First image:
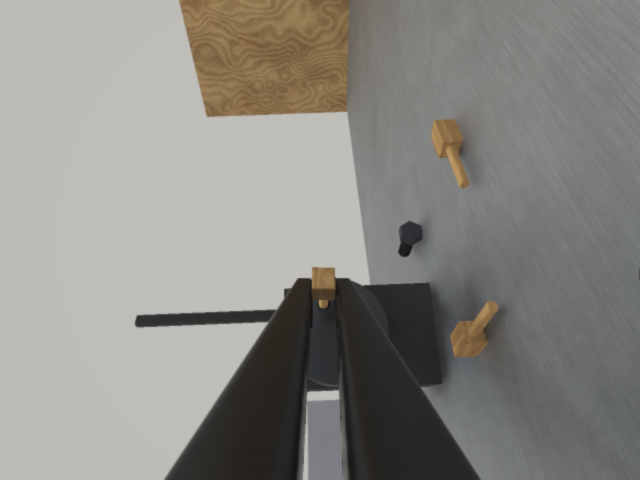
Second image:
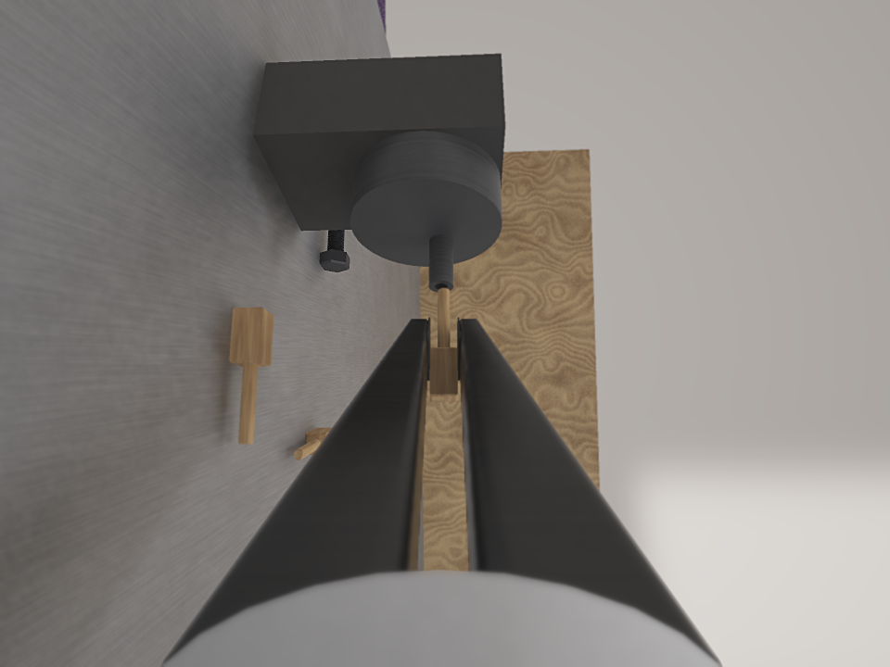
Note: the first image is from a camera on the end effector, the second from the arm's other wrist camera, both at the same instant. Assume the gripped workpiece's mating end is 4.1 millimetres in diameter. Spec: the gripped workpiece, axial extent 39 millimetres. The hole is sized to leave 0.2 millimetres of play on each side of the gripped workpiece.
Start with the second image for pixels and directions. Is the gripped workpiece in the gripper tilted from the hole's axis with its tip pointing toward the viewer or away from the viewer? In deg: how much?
toward, 2°

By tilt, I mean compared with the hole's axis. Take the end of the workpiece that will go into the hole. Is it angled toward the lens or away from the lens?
Toward the lens

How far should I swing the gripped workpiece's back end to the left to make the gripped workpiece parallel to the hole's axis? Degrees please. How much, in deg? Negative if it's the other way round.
0

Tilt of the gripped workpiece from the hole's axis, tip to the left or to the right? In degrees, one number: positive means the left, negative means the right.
0
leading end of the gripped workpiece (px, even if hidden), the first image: (323, 304)
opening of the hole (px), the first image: (325, 304)
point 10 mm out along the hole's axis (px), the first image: (325, 299)
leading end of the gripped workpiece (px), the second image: (443, 289)
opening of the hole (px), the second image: (441, 286)
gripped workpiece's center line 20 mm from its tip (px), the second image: (443, 343)
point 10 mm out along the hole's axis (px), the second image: (441, 312)
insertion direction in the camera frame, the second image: [0.00, -0.92, 0.40]
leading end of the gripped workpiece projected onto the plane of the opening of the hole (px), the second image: (443, 286)
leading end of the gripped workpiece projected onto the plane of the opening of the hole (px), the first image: (323, 304)

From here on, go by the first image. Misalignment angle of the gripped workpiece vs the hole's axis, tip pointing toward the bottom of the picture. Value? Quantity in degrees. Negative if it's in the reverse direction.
2

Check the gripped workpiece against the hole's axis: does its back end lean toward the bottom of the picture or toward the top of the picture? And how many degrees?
up, 2°

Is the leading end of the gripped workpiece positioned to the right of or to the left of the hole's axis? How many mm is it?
left, 0.9 mm
